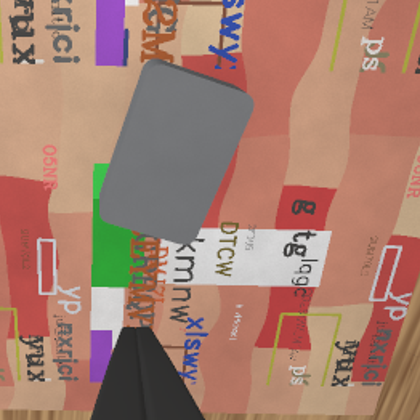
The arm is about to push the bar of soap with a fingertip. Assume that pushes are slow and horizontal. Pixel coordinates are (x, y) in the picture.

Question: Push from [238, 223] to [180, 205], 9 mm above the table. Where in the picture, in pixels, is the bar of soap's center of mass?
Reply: [170, 154]

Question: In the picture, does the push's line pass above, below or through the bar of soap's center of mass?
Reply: Below it

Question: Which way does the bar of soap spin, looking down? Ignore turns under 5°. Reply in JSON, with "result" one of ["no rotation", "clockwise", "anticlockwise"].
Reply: {"result": "clockwise"}
